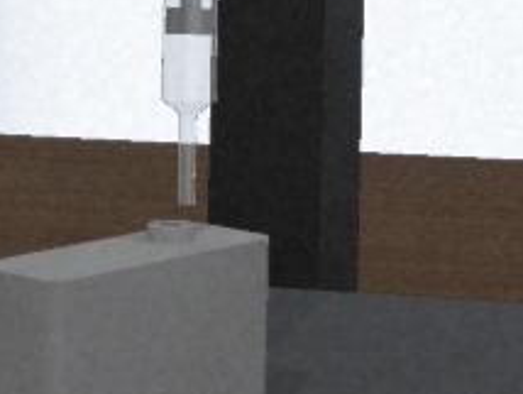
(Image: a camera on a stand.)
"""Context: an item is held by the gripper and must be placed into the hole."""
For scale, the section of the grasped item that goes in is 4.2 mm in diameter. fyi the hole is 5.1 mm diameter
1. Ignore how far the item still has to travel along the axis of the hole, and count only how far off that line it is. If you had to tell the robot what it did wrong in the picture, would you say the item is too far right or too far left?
I'd say it's too far right.

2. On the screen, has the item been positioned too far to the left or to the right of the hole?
It has been positioned too far to the right.
